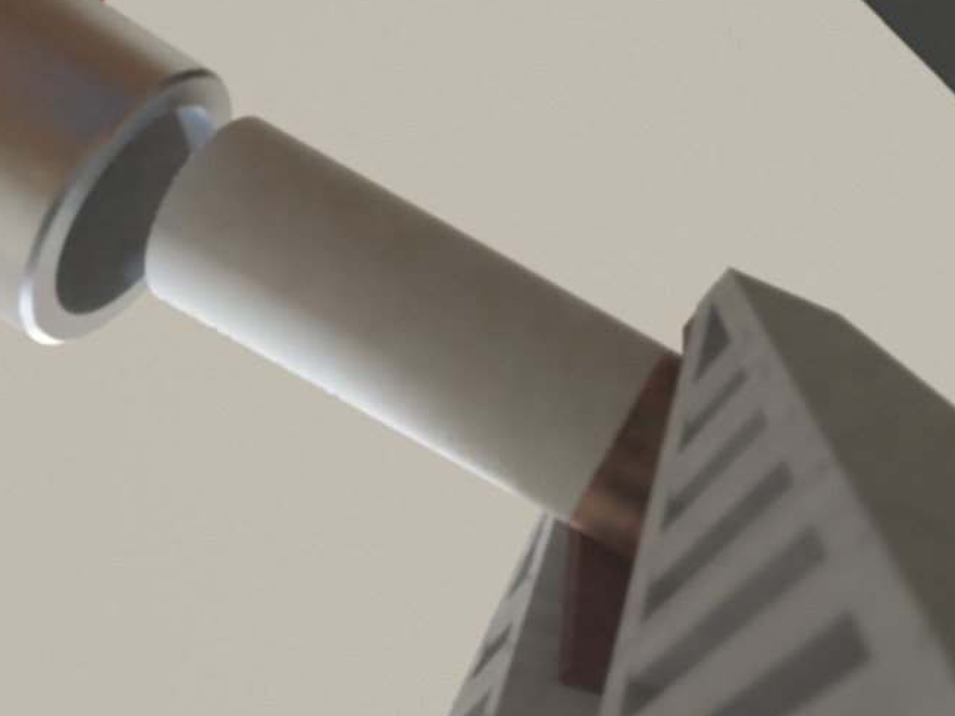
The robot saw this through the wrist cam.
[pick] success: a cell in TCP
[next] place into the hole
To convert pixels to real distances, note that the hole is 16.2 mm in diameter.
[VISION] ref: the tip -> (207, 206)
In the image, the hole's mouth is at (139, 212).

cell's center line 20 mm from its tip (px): (459, 346)
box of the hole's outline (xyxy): [55, 106, 213, 314]
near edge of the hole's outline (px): (92, 186)
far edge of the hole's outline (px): (177, 233)
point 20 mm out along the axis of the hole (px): (398, 370)
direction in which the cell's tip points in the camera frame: [-0.87, -0.49, -0.03]
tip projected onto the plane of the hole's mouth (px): (174, 185)
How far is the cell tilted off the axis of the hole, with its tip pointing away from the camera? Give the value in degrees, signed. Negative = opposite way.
4
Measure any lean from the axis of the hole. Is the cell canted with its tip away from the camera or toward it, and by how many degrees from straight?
Tip away from the camera, 4°
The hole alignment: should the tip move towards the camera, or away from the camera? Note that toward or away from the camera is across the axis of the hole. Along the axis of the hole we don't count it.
towards
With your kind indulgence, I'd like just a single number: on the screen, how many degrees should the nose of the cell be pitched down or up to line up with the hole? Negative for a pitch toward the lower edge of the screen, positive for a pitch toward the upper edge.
+2°
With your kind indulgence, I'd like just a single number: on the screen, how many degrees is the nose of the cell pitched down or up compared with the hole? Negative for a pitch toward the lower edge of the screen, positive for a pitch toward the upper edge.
-2°
